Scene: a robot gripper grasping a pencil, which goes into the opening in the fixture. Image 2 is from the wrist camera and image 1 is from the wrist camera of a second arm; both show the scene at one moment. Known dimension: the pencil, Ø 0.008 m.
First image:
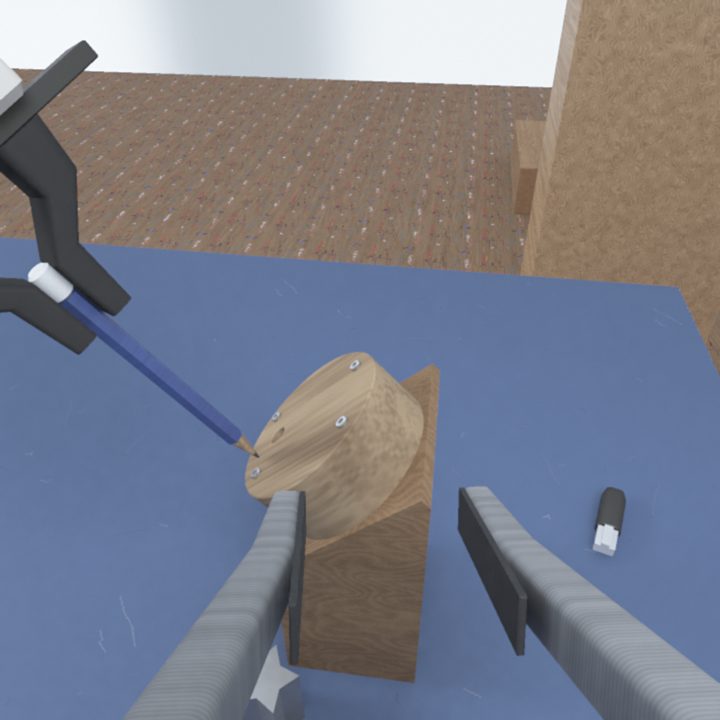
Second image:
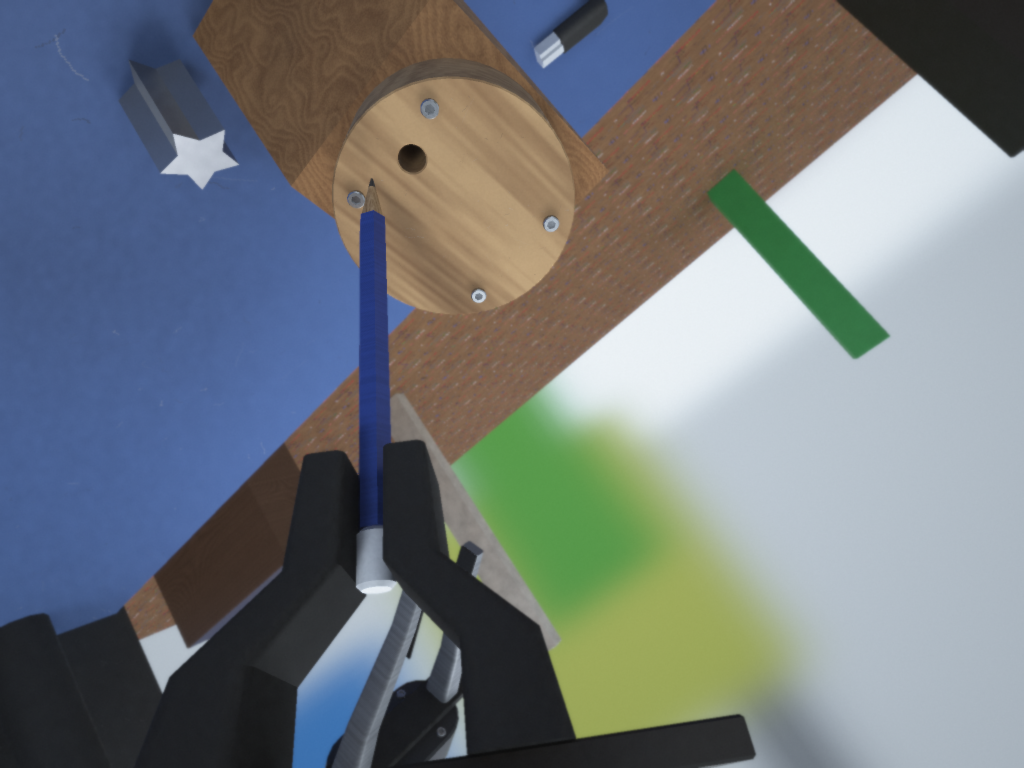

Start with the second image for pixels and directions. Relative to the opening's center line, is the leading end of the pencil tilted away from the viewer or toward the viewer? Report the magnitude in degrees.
20° toward

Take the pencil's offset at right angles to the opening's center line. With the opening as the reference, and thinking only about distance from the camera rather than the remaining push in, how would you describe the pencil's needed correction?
Closer to the camera

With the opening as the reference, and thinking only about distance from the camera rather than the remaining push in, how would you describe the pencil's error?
Further from the camera than the target

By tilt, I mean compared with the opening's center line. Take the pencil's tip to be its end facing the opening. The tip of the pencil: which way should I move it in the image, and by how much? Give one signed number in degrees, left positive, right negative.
-8°
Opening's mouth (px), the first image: [277, 435]
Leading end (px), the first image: [258, 457]
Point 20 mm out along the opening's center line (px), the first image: [245, 408]
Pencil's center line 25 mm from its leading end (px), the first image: [224, 428]
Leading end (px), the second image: [371, 179]
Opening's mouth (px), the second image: [412, 159]
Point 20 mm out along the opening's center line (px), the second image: [410, 180]
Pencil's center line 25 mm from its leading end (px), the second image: [372, 237]
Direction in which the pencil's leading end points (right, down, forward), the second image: [-0.13, -0.85, 0.51]
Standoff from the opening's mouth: 2.0 mm
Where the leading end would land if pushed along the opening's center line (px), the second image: [372, 177]
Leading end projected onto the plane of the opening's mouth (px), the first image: [262, 459]

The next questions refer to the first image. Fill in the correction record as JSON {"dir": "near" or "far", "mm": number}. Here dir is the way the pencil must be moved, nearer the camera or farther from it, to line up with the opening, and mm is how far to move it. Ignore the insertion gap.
{"dir": "far", "mm": 5.0}

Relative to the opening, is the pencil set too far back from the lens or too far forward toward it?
Too far forward toward the lens, 5.0 mm.

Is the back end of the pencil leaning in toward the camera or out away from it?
toward

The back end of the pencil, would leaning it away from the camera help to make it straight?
Yes
